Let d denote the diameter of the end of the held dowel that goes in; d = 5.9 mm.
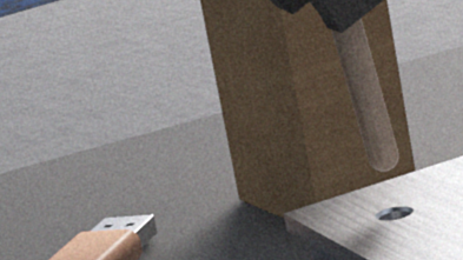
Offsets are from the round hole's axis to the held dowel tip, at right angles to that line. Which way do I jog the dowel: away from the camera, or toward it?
toward

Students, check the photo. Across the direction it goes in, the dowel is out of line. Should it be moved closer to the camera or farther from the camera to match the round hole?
Closer

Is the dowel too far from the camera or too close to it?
Too far from the camera, by 2.7 mm.

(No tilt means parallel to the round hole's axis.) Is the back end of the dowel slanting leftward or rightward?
It slants leftward.

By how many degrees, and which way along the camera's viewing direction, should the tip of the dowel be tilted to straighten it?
5° away from the camera
